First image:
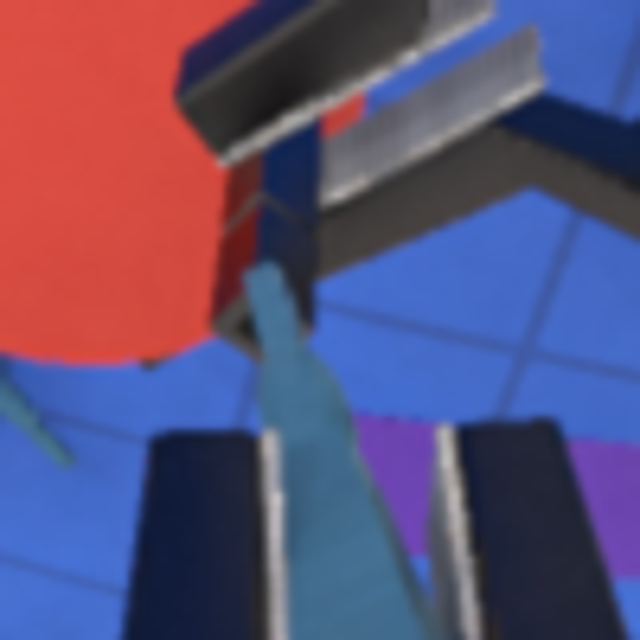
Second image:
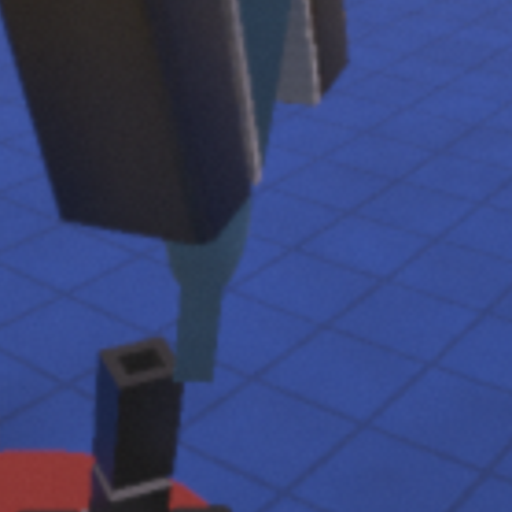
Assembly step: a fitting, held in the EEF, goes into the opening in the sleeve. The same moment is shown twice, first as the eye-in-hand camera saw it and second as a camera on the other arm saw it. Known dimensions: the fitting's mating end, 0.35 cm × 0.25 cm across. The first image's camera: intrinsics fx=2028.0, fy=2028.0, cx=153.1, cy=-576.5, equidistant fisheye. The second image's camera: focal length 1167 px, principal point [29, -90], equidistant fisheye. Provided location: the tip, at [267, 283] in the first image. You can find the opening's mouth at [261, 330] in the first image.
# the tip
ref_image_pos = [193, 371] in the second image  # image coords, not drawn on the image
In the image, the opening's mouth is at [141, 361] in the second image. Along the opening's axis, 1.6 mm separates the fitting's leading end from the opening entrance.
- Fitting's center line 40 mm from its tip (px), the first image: [356, 591]
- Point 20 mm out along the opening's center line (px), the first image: [248, 481]
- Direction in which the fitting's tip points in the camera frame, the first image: [-0.08, -0.08, 0.99]
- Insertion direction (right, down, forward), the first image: [0.09, -0.14, 0.99]
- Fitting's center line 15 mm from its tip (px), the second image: [203, 258]
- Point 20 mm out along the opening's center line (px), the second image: [155, 180]
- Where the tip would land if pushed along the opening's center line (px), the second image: [191, 384]
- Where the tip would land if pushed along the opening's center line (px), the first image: [268, 273]

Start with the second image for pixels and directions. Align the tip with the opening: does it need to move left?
Yes

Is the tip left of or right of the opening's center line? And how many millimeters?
Right, 5 mm

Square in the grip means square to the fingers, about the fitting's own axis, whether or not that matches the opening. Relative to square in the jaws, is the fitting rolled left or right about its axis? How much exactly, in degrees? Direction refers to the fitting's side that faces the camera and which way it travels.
Unclear from this view: somewhere between 7 degrees right and 41 degrees right. I'd look again from closer, or from another side.

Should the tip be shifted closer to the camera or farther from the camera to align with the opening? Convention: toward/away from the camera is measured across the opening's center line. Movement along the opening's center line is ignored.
Farther

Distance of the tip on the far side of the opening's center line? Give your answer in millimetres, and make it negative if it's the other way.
-3

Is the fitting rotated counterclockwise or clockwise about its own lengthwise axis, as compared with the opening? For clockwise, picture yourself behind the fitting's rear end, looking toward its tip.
Clockwise

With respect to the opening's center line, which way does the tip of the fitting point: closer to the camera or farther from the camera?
Farther

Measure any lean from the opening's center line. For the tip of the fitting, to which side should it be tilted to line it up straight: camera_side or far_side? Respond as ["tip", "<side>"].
["tip", "camera_side"]
